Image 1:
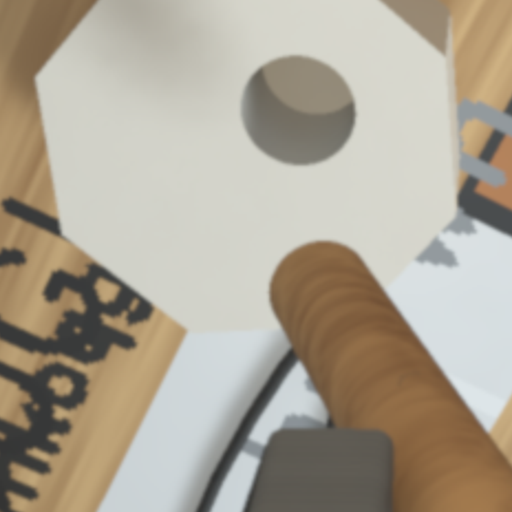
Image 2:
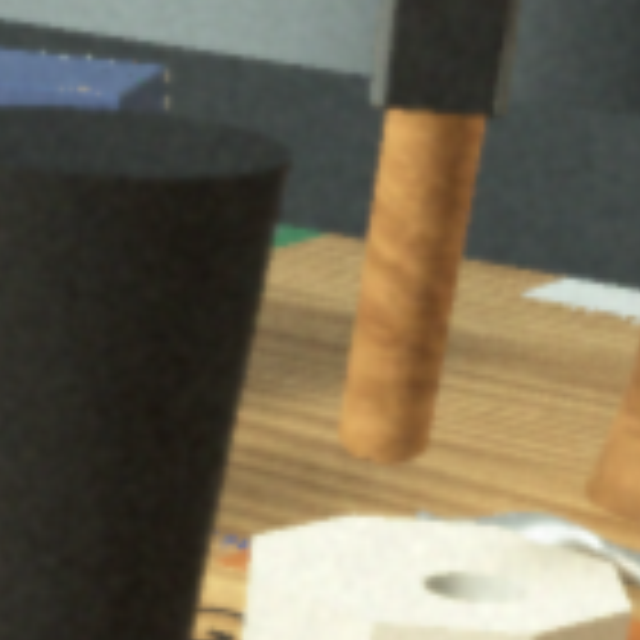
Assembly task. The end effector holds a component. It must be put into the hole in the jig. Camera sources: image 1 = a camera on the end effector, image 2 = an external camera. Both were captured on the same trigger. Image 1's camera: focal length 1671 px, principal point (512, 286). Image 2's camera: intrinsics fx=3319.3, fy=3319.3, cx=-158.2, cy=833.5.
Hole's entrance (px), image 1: (298, 111)
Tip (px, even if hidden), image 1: (318, 286)
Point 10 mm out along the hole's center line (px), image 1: (288, 139)
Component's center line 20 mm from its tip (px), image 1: (364, 360)
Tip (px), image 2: (382, 442)
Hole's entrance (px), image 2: (474, 588)
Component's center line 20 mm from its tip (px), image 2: (405, 304)
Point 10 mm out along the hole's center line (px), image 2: (484, 512)
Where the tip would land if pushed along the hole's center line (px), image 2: (365, 586)
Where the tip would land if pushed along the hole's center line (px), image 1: (333, 222)
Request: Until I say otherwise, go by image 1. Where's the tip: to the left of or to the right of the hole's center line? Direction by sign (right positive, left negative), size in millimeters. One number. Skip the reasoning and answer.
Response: +8
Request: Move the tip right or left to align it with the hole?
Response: Left
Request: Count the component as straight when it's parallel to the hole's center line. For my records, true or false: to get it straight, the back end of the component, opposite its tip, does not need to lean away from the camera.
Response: False
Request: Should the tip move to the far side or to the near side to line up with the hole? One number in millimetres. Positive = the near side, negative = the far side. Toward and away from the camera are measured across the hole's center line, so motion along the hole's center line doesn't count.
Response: +12
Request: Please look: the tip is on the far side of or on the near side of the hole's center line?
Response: Far side
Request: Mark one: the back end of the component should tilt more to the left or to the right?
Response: left
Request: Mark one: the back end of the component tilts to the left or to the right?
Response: right
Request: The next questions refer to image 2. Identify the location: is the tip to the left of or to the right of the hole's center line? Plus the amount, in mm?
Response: 14 mm left
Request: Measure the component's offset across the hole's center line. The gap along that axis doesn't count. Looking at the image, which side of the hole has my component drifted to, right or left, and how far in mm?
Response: Left, 14 mm
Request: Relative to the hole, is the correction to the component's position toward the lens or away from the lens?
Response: Away from the lens
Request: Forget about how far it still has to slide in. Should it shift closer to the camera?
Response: No
